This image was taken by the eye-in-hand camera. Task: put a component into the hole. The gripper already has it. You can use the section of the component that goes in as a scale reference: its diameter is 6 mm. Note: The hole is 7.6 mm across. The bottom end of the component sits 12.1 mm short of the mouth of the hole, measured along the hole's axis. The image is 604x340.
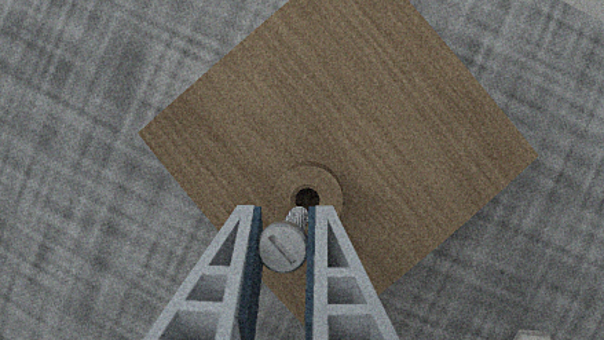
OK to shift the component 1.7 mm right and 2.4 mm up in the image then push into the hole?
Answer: Yes. It's already straight, so go ahead.
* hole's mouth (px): (307, 200)
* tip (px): (299, 216)
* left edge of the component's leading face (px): (288, 215)
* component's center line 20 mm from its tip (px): (291, 230)
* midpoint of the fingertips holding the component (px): (286, 229)
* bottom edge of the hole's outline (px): (307, 213)
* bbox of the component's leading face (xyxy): [289, 206, 309, 225]
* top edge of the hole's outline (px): (307, 188)
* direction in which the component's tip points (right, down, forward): [0.05, 0.05, 1.00]
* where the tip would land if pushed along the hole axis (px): (301, 208)
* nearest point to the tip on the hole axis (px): (304, 207)
